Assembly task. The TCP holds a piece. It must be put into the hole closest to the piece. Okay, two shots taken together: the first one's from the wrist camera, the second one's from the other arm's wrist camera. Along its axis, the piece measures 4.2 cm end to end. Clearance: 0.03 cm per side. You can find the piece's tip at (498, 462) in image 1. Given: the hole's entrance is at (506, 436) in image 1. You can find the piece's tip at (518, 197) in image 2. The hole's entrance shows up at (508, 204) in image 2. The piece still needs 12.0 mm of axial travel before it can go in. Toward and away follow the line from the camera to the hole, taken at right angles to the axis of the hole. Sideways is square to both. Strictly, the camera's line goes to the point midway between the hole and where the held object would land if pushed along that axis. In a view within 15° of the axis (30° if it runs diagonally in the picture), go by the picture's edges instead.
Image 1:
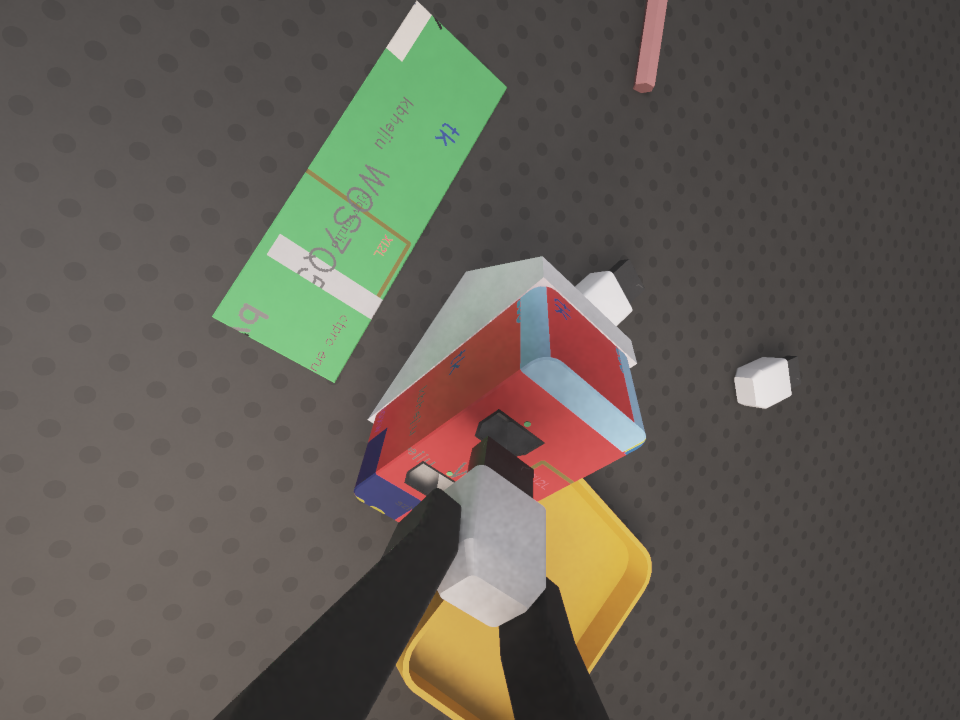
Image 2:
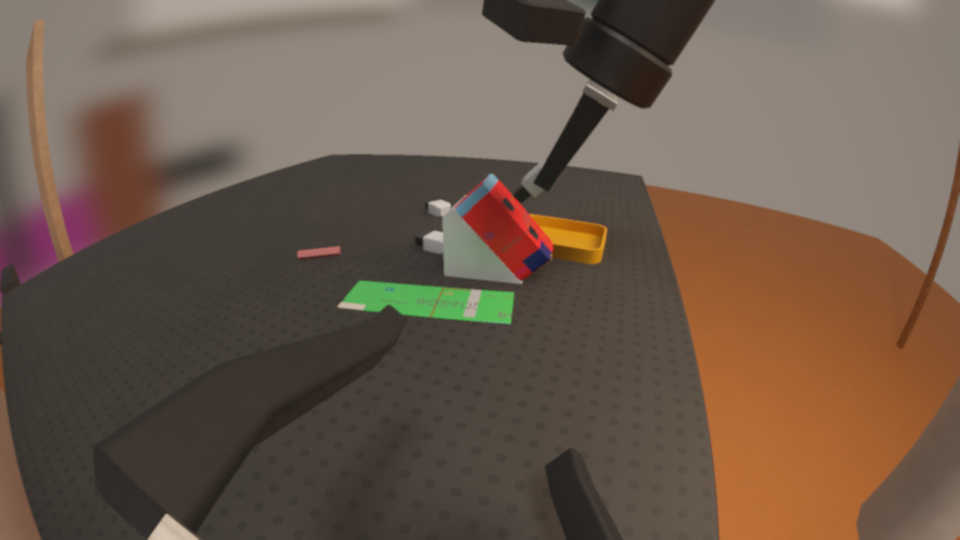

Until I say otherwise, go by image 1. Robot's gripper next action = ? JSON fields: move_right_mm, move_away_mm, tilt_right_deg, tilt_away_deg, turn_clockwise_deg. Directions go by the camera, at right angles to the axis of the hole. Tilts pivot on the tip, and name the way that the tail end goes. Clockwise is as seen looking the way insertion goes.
{"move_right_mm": 2.1, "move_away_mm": 2.8, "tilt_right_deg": 2, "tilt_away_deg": 6, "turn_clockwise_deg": 3}

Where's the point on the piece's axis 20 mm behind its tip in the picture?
(492, 519)

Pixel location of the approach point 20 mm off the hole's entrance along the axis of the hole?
(504, 492)

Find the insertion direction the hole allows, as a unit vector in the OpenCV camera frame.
[0.06, -0.64, 0.77]

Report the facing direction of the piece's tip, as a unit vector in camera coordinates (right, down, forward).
[0.10, -0.55, 0.83]

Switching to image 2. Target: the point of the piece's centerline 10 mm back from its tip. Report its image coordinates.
(526, 189)

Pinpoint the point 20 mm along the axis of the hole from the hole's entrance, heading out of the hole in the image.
(525, 190)

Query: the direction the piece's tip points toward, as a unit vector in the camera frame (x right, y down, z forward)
[-0.66, 0.54, 0.53]

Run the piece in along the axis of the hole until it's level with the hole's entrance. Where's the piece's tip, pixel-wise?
(507, 205)

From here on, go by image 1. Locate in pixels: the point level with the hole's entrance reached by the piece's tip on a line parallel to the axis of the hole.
(499, 430)

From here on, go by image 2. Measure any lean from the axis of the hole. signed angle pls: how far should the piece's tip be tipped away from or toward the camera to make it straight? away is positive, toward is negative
-6°

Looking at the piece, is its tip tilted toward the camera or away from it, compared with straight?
away
